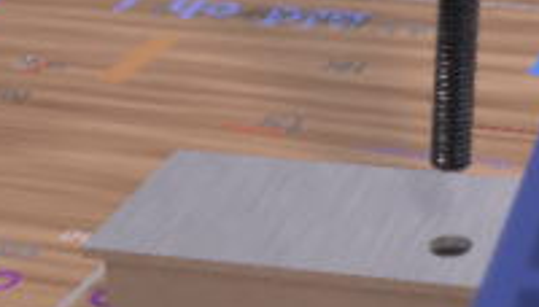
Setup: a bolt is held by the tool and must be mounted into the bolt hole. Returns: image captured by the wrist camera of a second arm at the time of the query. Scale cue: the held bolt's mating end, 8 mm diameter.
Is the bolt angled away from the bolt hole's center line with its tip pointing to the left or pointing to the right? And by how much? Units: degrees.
5 degrees left
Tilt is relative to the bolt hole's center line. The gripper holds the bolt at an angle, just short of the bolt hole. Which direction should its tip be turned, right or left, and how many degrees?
Right, 5 degrees
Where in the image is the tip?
x=450, y=164
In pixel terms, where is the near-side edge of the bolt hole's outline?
x=450, y=257
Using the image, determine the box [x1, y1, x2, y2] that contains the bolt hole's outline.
[427, 235, 472, 257]
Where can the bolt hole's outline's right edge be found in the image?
x=472, y=244
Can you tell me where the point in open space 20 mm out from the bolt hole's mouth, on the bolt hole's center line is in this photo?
x=445, y=148
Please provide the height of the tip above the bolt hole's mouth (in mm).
17.1
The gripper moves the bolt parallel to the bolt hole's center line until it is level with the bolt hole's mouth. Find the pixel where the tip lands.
x=453, y=247
